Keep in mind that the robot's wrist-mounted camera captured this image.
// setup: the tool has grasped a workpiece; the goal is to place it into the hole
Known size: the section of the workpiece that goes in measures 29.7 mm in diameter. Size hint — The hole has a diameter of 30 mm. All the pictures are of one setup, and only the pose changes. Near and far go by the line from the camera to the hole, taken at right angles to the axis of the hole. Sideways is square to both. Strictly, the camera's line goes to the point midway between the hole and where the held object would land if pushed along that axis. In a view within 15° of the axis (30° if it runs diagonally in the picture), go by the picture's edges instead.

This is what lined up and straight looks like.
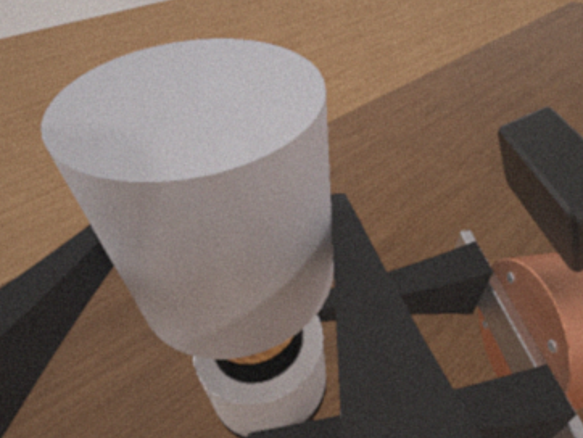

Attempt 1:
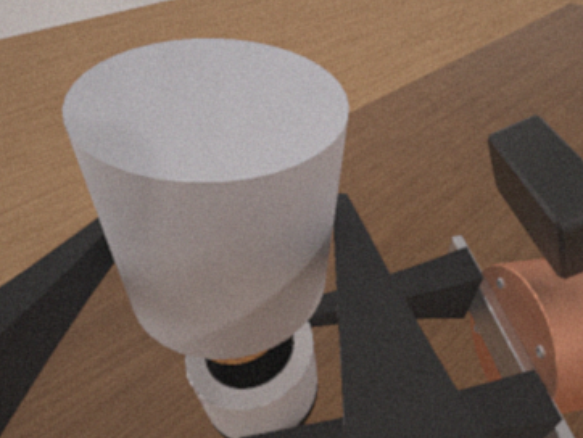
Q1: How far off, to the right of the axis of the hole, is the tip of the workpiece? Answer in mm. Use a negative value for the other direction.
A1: -2.0
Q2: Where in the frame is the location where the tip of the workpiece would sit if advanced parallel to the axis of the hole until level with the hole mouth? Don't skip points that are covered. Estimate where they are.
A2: (244, 346)

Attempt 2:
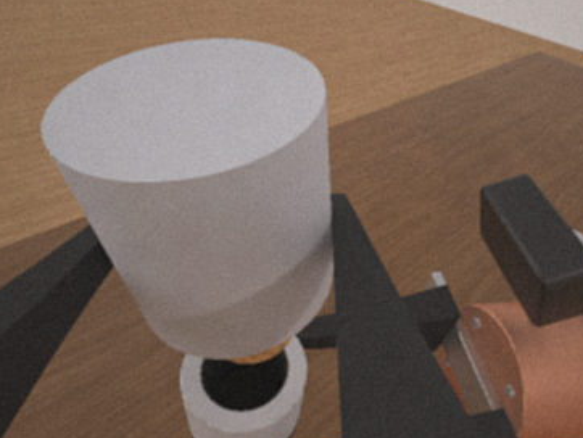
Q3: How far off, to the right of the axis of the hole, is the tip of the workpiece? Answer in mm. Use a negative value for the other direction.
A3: 2.9
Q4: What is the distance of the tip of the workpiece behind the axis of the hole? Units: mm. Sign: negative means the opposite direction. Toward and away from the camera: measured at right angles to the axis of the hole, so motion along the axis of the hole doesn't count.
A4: 3.0
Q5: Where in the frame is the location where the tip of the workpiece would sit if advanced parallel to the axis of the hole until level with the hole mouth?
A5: (253, 359)

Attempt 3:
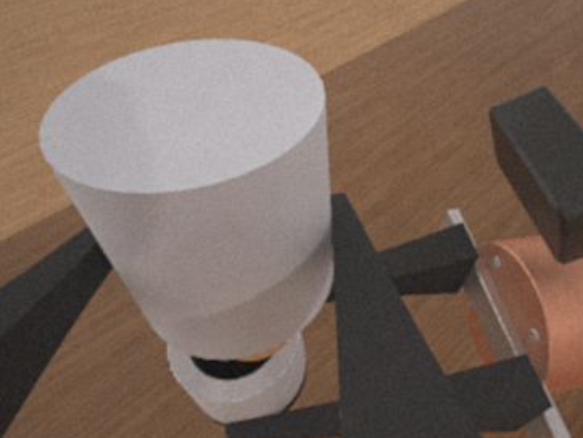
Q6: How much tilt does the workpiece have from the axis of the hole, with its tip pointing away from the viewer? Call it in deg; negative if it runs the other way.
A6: -5
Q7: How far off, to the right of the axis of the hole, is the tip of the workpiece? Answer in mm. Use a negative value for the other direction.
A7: 7.9
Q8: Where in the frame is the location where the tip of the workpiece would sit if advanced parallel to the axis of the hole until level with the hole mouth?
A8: (258, 328)

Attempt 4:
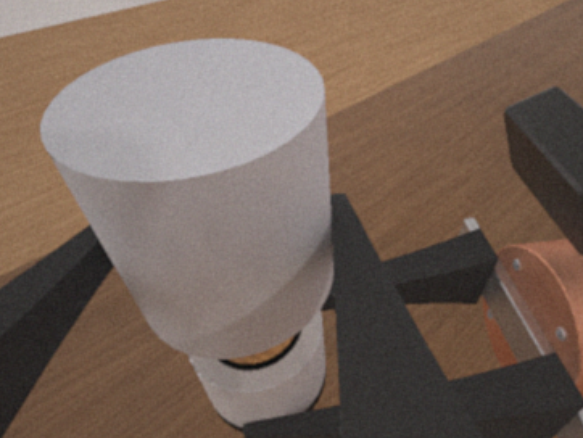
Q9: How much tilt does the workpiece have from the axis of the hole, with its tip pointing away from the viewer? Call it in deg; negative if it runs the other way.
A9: 0
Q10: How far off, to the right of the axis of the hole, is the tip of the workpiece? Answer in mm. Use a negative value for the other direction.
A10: 0.1
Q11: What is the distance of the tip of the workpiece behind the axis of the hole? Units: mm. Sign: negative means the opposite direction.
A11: 0.2
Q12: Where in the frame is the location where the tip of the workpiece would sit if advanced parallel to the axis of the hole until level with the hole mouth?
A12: (255, 325)

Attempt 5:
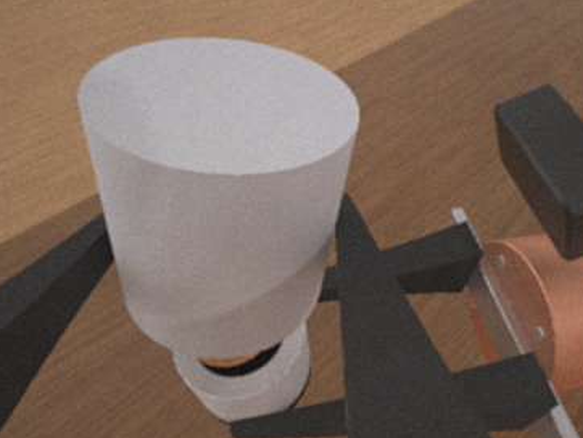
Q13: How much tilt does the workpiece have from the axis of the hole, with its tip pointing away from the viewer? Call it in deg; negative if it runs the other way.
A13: -2
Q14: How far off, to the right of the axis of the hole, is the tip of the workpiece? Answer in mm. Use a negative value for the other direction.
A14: -3.1
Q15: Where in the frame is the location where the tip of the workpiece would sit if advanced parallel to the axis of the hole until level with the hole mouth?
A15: (230, 334)

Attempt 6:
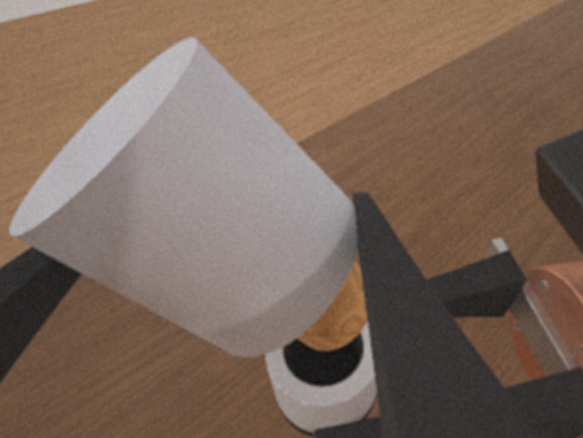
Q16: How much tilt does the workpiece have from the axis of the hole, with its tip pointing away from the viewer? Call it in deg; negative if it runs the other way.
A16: -4
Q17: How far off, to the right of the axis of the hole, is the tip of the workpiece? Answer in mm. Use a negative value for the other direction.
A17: 6.0
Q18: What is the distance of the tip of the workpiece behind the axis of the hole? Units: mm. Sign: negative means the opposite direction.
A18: -5.1
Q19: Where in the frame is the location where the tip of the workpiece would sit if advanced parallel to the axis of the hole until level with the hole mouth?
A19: (339, 357)

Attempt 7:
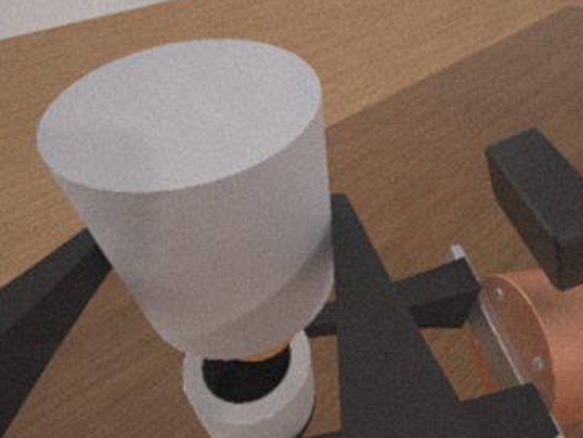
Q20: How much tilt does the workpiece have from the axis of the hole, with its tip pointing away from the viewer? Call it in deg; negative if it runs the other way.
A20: 1
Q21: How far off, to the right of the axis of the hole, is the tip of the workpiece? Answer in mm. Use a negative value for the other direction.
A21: 7.1
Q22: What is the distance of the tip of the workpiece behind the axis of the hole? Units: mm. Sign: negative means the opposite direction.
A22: 2.2
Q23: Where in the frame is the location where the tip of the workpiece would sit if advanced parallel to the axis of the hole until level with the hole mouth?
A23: (264, 346)
